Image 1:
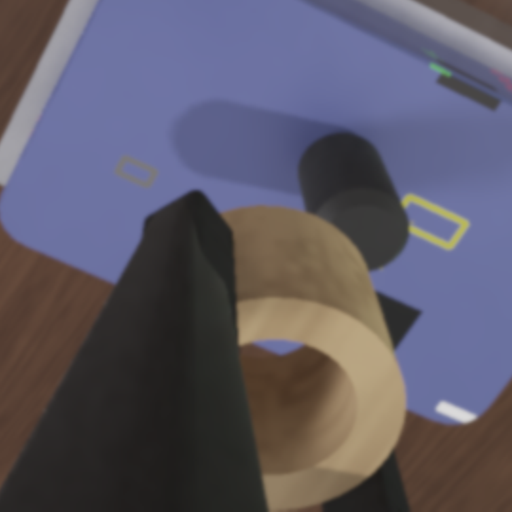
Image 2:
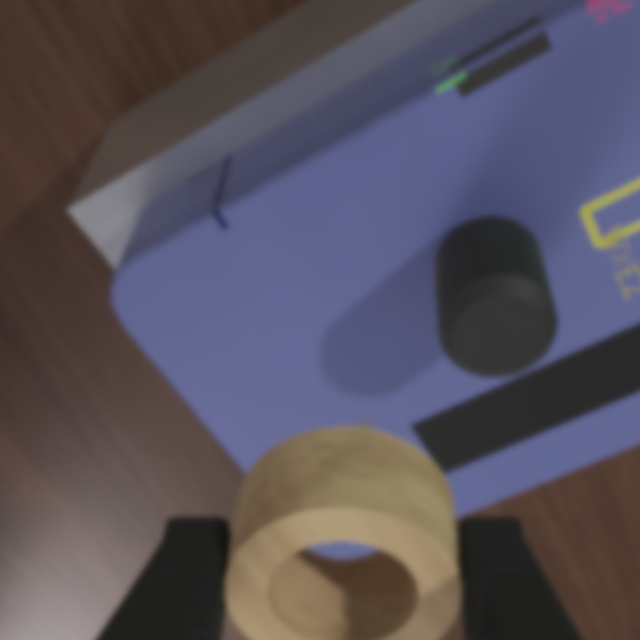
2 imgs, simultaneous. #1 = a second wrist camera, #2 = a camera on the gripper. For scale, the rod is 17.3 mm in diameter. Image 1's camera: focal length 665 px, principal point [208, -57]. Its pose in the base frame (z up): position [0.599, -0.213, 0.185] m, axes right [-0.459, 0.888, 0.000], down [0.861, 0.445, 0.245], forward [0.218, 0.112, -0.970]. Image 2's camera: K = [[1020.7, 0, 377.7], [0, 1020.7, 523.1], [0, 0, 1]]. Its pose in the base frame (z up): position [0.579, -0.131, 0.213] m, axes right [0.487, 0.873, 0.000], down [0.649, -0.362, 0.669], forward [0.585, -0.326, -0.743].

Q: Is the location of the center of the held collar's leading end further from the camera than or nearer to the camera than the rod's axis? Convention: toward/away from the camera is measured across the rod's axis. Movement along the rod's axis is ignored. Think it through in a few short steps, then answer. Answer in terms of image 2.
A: Image 2: leading end at [346, 512], rod at [499, 335]
Image 1: leading end at [261, 299], rod at [363, 239]
Let g be the gap along the axis, d the offset away from image 2's camera, and s the offset to the right in image 2
s ≈ -22.2 mm
In image 2 it looks 18.6 mm out along the axis: 0.53 g + 0.84 d + 0.12 s = 18.6
In image 1 it looks -14.6 mm across the axis (right is positive): -0.94 d + 0.33 s = -14.6
Solving: g = 27.9 mm, d = 7.7 mm
=> Further
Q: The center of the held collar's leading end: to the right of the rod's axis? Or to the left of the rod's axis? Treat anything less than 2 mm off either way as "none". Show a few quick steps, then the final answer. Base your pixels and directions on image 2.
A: Leading end at [346, 512], rod at [499, 335]
Gap along the axis ≈ 27.5 mm
Pushed straight on, it lands at [350, 390]
Its miss has a component of 151.7 px to the left
Scale that way ≈ 6.83 px/mm
Offset = 151.7 / 6.83 = 22.2 mm
=> Left
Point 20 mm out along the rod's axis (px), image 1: [394, 334]
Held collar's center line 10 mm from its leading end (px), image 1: [268, 367]
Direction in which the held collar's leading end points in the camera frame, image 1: [0.00, -0.25, 0.97]
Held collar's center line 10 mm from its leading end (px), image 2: [344, 566]
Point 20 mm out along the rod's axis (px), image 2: [512, 418]
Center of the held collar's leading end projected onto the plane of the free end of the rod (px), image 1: [248, 174]
